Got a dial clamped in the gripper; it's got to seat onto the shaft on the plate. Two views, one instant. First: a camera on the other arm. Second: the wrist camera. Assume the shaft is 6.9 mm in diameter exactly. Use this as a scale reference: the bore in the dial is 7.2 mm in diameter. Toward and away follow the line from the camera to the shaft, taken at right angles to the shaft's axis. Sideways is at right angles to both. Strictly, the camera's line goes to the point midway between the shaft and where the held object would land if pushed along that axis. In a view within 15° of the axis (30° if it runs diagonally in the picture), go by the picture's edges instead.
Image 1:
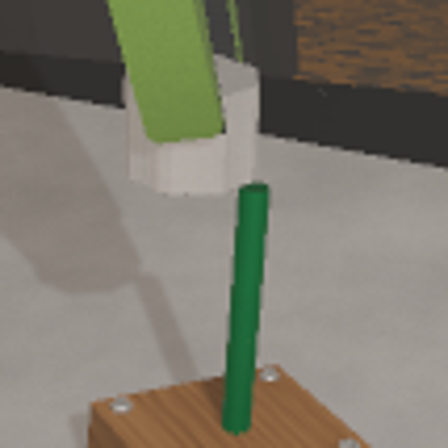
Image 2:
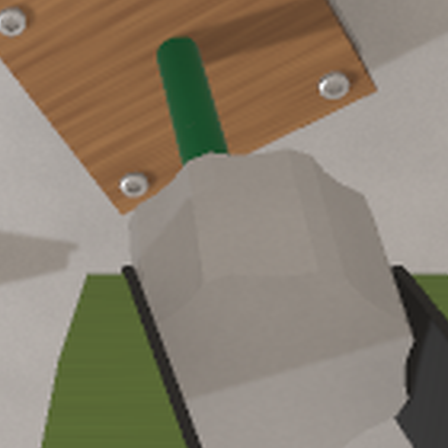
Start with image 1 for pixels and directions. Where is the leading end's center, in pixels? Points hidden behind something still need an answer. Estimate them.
(191, 169)
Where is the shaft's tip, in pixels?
(254, 186)
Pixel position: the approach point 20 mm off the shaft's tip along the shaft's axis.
(261, 96)
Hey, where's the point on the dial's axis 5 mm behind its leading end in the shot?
(191, 148)
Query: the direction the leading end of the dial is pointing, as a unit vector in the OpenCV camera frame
[-0.09, 0.88, 0.48]
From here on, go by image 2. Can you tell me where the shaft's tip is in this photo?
(245, 310)
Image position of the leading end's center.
(247, 244)
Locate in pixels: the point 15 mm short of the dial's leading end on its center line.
(264, 332)
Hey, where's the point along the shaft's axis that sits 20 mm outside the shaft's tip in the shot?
(279, 435)
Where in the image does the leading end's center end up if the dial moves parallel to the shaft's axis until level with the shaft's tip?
(242, 227)
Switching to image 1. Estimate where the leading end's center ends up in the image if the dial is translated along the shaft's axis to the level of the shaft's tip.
(190, 183)
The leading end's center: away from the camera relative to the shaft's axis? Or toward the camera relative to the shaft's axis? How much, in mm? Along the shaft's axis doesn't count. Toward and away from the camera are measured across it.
toward, 1.0 mm
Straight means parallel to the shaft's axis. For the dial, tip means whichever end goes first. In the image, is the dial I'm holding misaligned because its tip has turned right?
Yes
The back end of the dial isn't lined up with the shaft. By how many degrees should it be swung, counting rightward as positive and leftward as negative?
+2°
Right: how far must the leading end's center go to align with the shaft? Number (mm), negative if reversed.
13.6
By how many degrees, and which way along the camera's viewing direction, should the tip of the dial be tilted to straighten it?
4° toward the camera
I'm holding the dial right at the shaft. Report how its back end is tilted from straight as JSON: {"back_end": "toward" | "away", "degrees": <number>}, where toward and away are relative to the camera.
{"back_end": "toward", "degrees": 4}
